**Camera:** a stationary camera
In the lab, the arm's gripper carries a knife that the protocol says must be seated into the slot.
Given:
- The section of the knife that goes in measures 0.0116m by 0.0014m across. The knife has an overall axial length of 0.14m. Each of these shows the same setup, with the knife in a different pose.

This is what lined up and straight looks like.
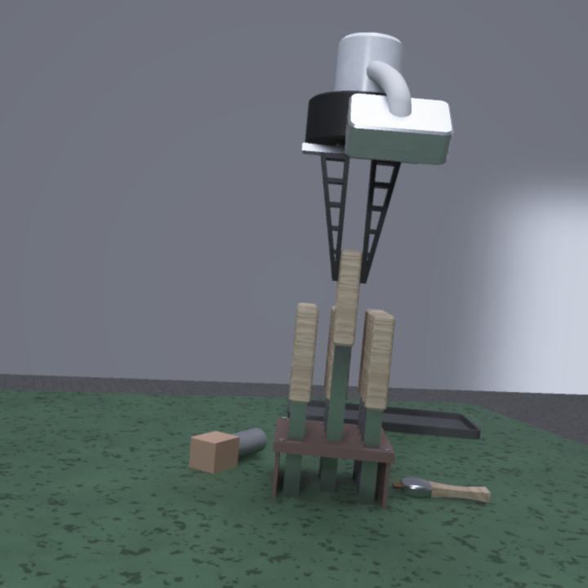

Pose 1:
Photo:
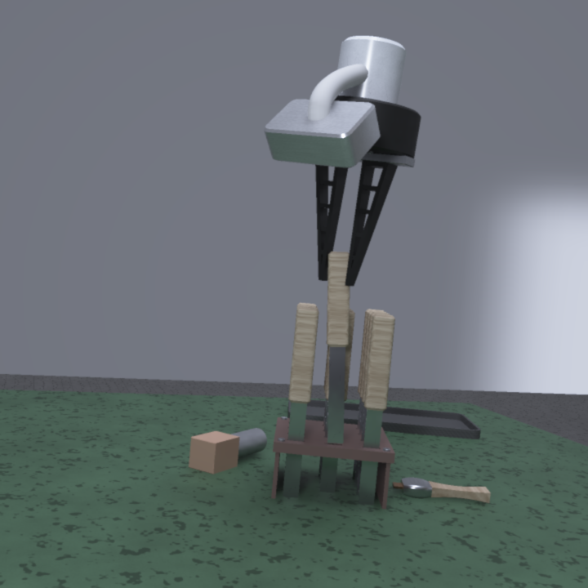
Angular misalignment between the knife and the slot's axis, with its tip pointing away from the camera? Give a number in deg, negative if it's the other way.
-4
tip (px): x=335, y=443
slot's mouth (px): x=333, y=444
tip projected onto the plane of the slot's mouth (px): x=335, y=444
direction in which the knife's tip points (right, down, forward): [-0.02, 1.00, -0.04]

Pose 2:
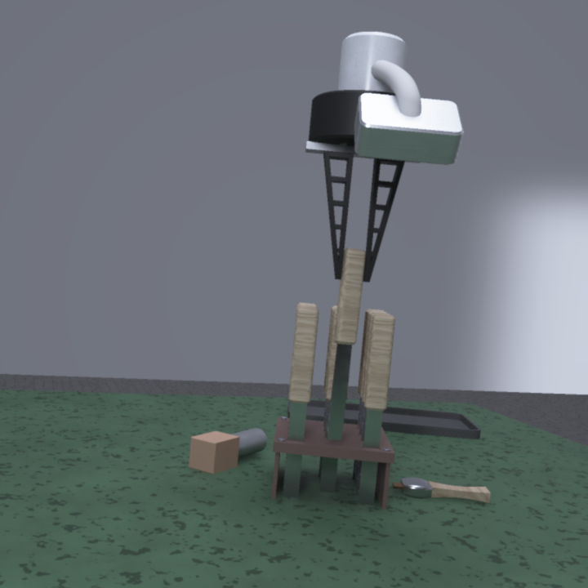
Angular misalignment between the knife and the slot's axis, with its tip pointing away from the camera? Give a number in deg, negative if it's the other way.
-2
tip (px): x=334, y=439
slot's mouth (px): x=333, y=444
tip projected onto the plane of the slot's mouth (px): x=333, y=444
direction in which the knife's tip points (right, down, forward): [-0.11, 0.99, 0.00]

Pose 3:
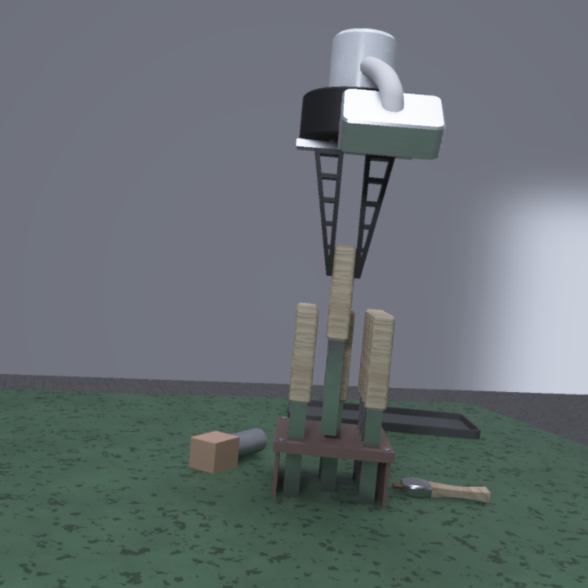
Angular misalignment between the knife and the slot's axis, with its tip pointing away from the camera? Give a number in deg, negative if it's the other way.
0
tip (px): x=328, y=435
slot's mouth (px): x=333, y=444
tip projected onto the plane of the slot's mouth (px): x=327, y=442
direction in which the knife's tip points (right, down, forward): [-0.09, 1.00, 0.03]

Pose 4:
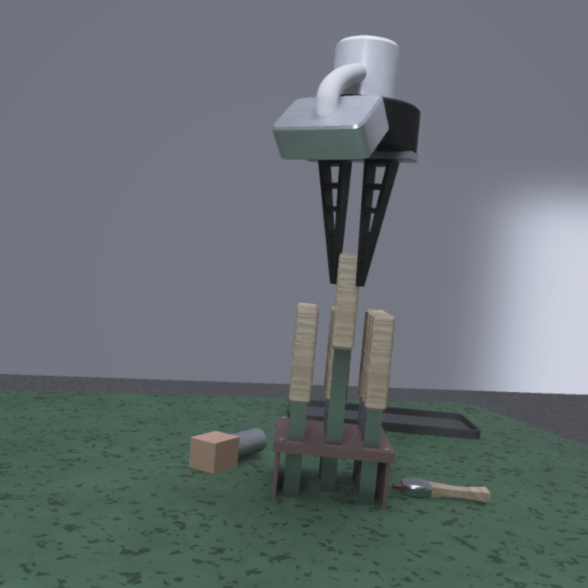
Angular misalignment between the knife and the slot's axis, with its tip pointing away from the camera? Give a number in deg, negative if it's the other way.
0
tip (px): x=333, y=443
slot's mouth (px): x=333, y=444
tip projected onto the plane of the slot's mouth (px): x=333, y=444
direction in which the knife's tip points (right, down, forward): [-0.09, 1.00, 0.04]
